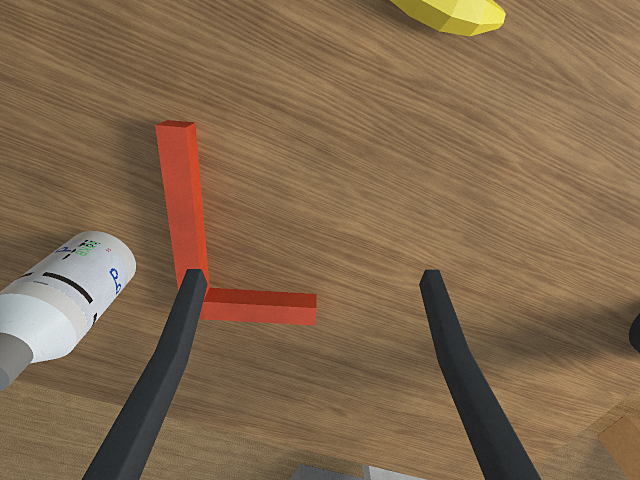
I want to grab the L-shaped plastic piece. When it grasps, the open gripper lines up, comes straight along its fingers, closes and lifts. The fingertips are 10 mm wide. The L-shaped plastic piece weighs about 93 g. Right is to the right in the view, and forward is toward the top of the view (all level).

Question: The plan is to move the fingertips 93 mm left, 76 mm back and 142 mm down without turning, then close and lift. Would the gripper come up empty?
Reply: No
